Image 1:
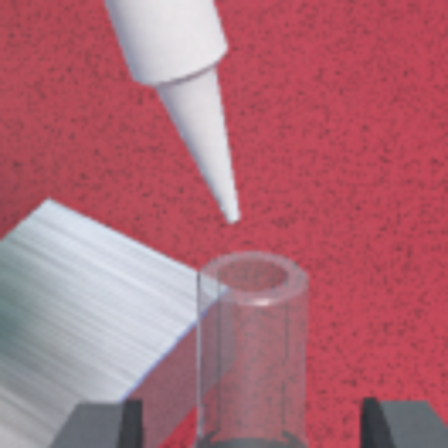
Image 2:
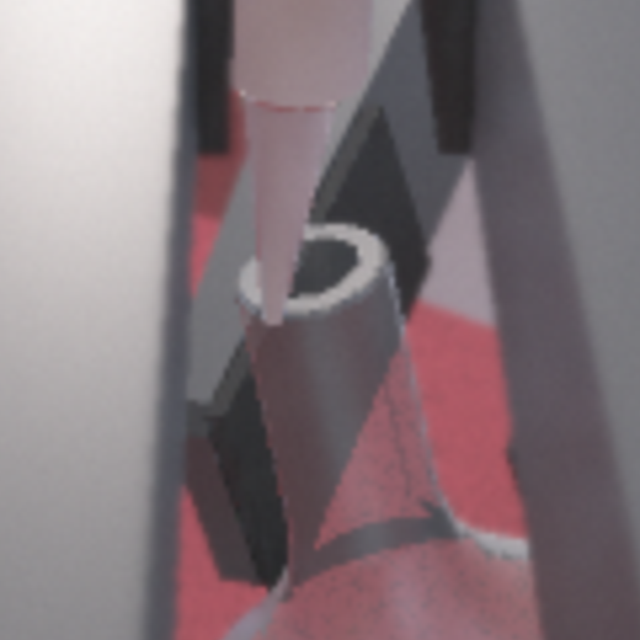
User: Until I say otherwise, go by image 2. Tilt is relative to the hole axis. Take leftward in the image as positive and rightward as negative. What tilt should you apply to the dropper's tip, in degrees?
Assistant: -15°
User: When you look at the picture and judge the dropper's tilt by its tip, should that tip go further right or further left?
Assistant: The tip should go further right.
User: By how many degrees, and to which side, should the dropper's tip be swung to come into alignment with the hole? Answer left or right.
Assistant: 15 degrees, right
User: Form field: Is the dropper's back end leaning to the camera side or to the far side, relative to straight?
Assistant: The back end leans 8° to the camera side.
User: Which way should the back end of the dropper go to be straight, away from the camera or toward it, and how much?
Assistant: Away from the camera, 8 degrees.
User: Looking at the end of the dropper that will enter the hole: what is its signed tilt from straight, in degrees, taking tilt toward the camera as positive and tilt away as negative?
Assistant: -8°
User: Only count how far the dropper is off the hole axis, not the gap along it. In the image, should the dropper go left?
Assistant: No
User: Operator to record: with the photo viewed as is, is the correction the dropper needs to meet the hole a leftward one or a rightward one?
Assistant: Rightward
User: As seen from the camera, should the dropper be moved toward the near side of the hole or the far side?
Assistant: far
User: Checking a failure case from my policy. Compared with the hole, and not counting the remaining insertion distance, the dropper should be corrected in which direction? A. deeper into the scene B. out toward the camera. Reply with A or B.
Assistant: A
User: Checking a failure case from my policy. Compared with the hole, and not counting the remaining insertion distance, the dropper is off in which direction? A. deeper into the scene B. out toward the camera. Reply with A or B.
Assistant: B
